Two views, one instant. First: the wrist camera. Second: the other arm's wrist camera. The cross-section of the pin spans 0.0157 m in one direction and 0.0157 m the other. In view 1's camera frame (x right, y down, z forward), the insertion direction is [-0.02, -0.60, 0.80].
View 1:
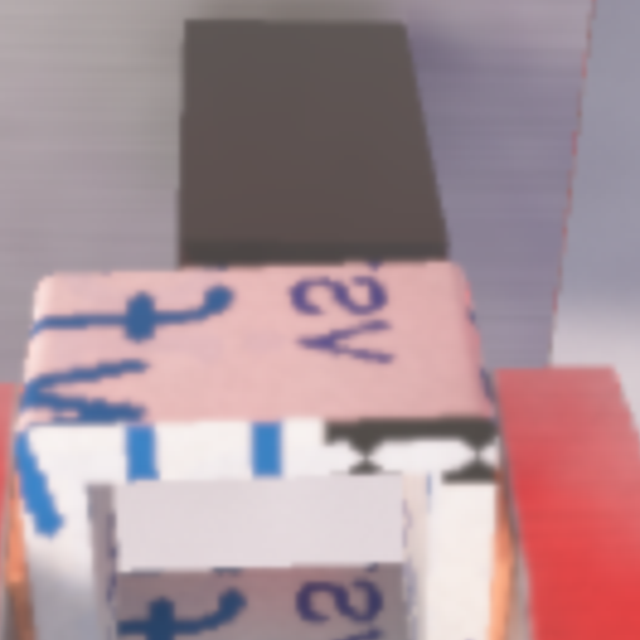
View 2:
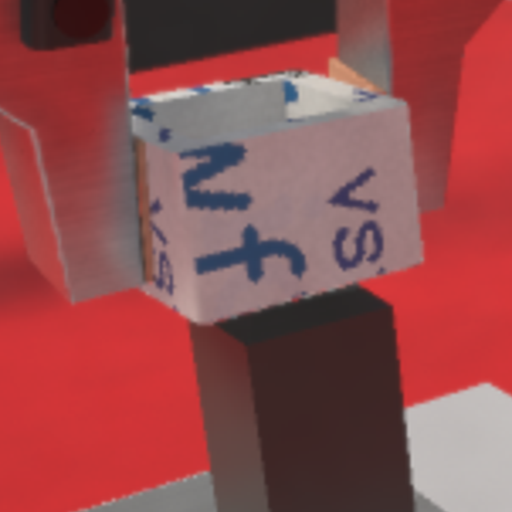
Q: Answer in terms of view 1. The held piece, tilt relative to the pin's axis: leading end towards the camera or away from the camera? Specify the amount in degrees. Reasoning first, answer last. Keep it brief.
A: If it were straight, the held piece would be seen about 32° from end-on
It's seen about 32° from end-on
Its back end leans 32 - 32 = 0°
Answer: 0°
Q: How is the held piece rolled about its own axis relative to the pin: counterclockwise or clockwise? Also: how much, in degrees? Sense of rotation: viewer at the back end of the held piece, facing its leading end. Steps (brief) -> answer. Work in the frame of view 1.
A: Across its leading end, its midline runs from [54, 454] to [459, 441]
Matched to the pin, that would run from [53, 445] to [458, 450]
So it's rolled about 3° counterclockwise
Answer: 3° counterclockwise
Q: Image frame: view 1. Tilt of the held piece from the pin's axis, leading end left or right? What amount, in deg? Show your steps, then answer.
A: Leading end at [257, 447]
10 mm back along its center line: [260, 547]
If it were straight, that would be at [260, 547]
The difference has a component of 0.0 px right
At about 18.5 px/mm, that's 0.0 / 18.5 = 0.0 mm
Its back end leans asin(0.0 / 10) = 0° that way
Answer: 0°
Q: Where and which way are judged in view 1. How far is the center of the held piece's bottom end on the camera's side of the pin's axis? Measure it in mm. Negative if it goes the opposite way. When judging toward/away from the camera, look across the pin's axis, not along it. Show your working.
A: View 1: leading end at [257, 447], pin at [309, 378]
View 2: leading end at [262, 265], pin at [285, 286]
Let g be the gap along the axis, d the offset away from view 1's camera, and s the offset to the right in view 1
s ≈ -3.3 mm
In view 1 it looks 3.8 mm out along the axis: 0.51 g + 0.86 d + 0.02 s = 3.8
In view 2 it looks 2.3 mm out along the axis: 0.95 g - 0.29 d + 0.14 s = 2.3
Solving: g = 3.6 mm, d = 2.3 mm
Answer: -2.3
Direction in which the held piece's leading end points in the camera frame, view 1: [-0.02, -0.60, 0.80]
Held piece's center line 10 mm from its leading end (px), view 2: [249, 168]
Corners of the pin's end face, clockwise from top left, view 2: [208, 286], [314, 259], [364, 287], [254, 315]
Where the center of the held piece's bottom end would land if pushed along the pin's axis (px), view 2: [267, 300]
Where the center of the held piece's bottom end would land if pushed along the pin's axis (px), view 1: [256, 414]
